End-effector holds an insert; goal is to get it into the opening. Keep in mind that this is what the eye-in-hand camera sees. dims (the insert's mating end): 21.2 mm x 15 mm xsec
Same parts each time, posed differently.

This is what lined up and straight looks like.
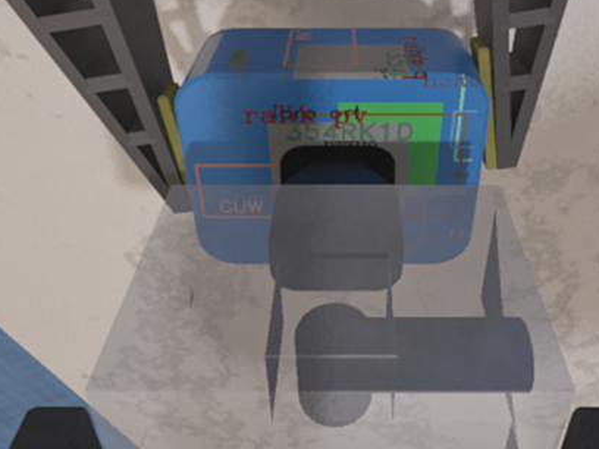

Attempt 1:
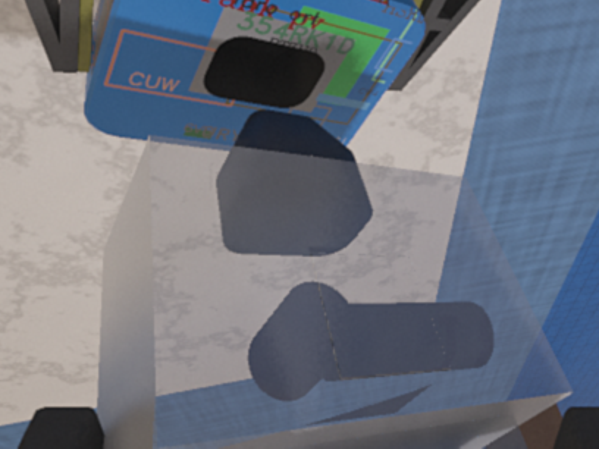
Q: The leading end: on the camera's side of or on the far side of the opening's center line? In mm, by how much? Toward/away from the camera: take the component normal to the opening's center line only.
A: 0 mm
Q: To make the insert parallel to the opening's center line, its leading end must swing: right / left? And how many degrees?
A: 0°
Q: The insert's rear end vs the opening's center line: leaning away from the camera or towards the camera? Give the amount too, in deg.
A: 0°
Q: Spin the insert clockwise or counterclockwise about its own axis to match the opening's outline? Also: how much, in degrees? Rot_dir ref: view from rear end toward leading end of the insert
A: 0°
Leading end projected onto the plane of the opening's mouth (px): x=264, y=74

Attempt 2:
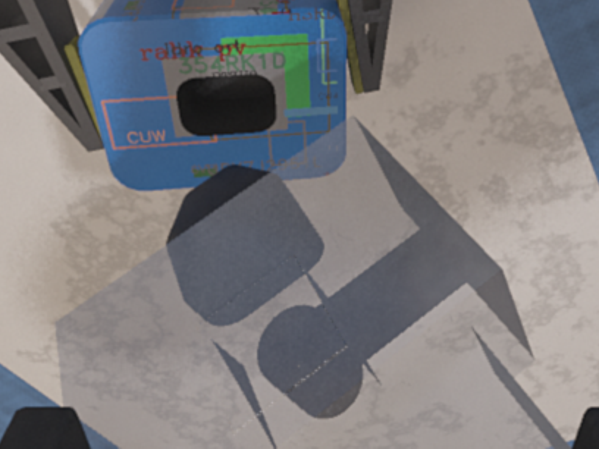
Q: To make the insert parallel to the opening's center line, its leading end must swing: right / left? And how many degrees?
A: Right, 20°
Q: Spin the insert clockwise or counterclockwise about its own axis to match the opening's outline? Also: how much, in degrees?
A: Clockwise, 24°
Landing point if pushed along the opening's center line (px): x=228, y=106

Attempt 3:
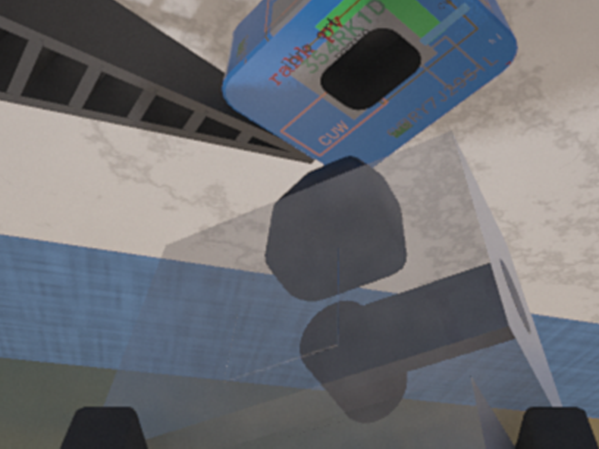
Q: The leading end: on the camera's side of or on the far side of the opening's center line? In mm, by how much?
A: Far side, 5 mm
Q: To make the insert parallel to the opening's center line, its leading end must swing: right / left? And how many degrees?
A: Left, 2°
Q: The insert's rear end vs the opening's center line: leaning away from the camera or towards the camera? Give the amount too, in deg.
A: Towards, 10°
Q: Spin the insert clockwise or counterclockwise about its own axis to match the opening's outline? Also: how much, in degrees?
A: Counterclockwise, 19°
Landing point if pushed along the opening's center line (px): x=332, y=92

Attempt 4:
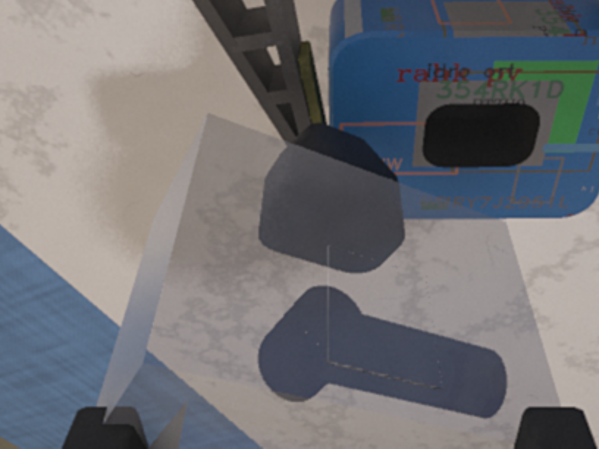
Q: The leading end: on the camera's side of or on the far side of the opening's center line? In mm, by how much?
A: Camera's side, 7 mm
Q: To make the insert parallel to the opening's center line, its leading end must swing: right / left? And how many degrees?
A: 0°
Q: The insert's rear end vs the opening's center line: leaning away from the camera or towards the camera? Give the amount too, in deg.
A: Away, 5°
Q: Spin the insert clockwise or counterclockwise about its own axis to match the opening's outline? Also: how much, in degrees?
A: Counterclockwise, 28°
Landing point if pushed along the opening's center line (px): x=332, y=129

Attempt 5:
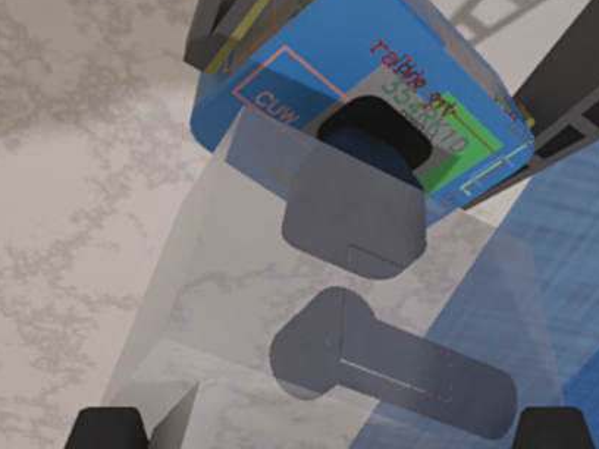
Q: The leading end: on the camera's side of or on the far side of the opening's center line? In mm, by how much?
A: Camera's side, 1 mm
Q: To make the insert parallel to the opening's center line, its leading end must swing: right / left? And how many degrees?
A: Left, 10°
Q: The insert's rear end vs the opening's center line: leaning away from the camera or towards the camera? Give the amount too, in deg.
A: 0°
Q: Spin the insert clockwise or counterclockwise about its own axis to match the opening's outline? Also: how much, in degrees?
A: Clockwise, 17°
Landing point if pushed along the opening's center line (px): x=359, y=141
